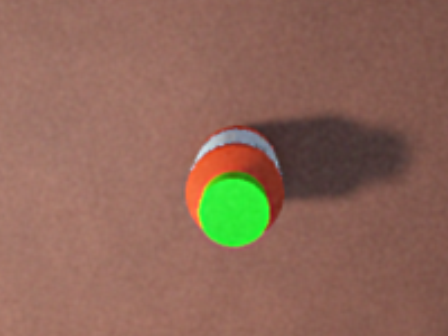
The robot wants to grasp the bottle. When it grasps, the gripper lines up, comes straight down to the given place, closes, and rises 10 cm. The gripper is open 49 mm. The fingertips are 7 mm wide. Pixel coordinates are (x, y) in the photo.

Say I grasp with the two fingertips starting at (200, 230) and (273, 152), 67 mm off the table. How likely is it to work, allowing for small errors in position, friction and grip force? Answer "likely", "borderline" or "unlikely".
likely
